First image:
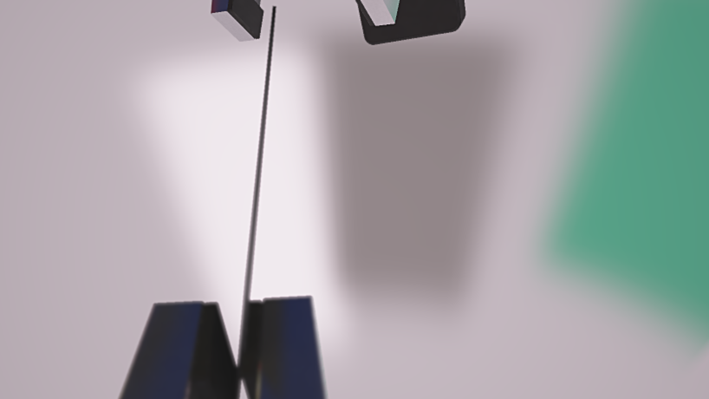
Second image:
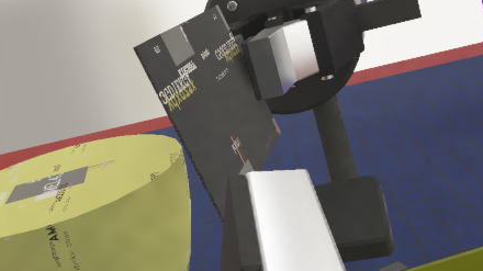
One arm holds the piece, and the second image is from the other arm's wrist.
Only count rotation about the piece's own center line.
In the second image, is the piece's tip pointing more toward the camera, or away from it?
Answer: Toward

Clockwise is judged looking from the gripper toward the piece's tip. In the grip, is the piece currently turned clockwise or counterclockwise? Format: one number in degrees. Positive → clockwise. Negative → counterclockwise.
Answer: 11

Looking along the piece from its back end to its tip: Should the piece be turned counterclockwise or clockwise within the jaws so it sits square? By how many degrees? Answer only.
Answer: Counterclockwise, 11°

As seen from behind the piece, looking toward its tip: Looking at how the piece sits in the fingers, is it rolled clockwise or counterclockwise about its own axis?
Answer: Clockwise
